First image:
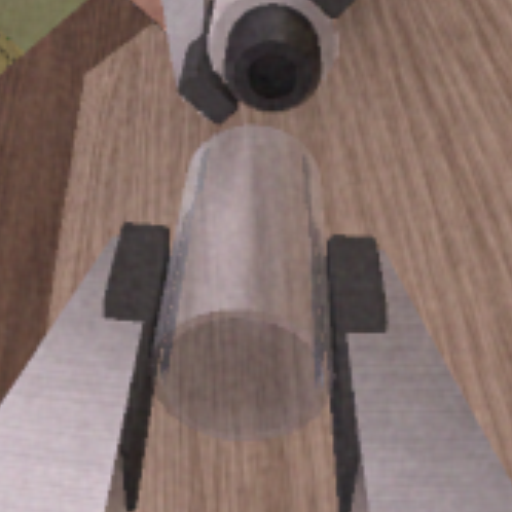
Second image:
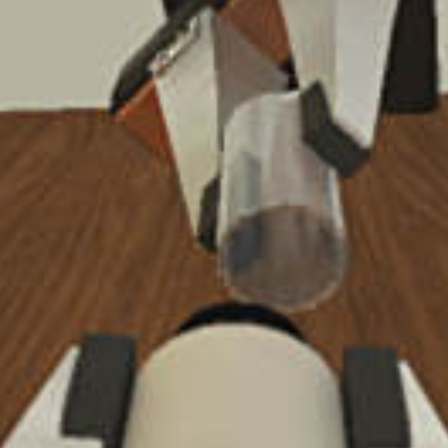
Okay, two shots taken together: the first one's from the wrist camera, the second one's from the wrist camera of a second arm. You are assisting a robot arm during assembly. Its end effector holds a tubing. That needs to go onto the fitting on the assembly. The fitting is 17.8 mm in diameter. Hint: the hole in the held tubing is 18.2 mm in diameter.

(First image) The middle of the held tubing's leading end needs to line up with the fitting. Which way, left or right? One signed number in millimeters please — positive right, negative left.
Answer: 3
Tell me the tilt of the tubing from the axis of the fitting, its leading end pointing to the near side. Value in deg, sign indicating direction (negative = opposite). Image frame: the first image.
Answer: -2
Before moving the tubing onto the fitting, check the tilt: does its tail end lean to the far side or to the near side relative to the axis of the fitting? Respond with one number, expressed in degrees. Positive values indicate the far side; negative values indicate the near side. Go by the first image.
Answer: -2
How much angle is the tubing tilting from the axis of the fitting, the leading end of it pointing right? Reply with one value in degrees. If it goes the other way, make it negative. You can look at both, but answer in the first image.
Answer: 1
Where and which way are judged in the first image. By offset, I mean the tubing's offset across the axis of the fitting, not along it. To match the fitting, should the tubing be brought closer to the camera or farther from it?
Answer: Closer
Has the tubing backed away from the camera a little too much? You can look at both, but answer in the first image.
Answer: Yes
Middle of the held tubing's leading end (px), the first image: (253, 183)
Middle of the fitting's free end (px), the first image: (272, 76)
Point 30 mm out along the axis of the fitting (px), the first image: (271, 162)
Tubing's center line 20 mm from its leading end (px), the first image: (248, 257)
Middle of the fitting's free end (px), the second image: (239, 344)
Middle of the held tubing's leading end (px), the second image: (282, 261)
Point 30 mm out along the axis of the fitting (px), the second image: (244, 236)
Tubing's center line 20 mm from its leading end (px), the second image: (279, 200)
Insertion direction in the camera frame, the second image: [0.02, 0.28, -0.96]
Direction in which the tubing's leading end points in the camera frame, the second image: [0.03, 0.31, -0.95]
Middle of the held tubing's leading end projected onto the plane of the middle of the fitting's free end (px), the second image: (284, 359)
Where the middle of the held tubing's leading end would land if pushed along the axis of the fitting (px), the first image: (257, 106)
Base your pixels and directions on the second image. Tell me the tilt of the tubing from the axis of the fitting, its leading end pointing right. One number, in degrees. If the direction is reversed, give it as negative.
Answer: 1
